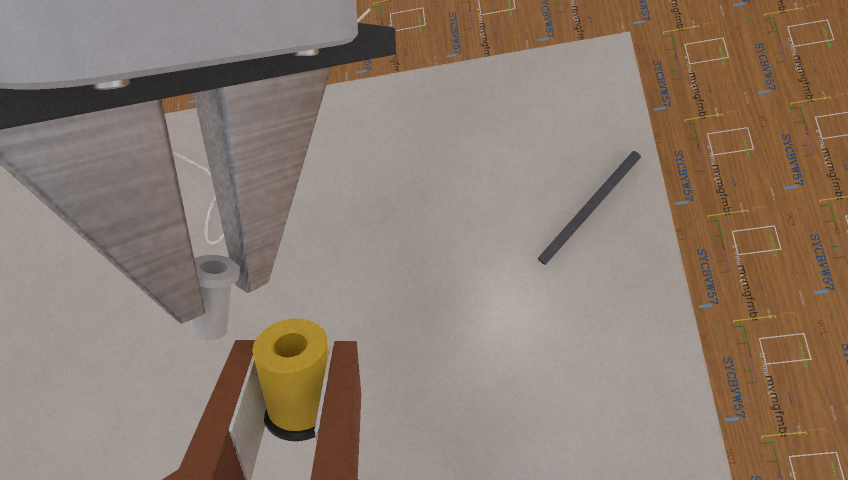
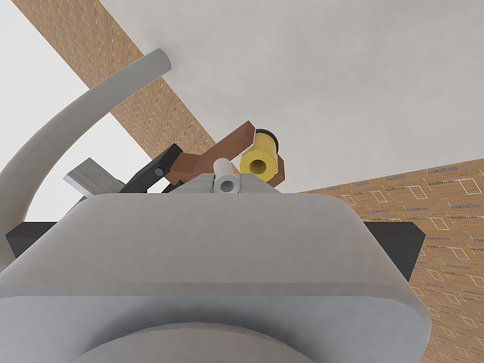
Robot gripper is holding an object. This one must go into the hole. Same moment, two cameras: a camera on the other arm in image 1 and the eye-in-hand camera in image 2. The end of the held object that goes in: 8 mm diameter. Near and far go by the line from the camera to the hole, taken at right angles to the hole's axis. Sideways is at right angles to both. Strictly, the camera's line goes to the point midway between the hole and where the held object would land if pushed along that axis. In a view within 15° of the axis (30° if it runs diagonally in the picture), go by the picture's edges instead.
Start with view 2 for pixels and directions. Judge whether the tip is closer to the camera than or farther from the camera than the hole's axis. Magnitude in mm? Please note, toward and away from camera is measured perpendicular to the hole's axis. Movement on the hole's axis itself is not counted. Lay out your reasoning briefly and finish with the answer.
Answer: View 2: tip at (222, 165), hole at (258, 167)
View 1: tip at (209, 329), hole at (290, 343)
Let g be the gap along the axis, d the offset away from view 2's camera, and s the offset to the right in view 2
s ≈ -16.7 mm
In view 2 it looks 0.4 mm out along the axis: 0.47 g + 0.87 d + 0.12 s = 0.4
In view 1 it looks 7.1 mm out along the axis: 0.7 g - 0.67 d + 0.24 s = 7.1
Solving: g = 12.2 mm, d = -3.8 mm
=> 3.8 mm closer
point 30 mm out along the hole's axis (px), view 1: (272, 249)
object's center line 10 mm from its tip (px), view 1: (212, 293)
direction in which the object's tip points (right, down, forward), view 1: [-0.22, 0.88, 0.42]
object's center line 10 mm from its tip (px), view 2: (225, 177)
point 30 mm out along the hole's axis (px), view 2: (255, 203)
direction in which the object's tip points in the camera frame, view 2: [-0.18, -0.54, 0.82]
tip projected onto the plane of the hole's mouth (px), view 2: (226, 154)
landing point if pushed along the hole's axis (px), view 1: (220, 365)
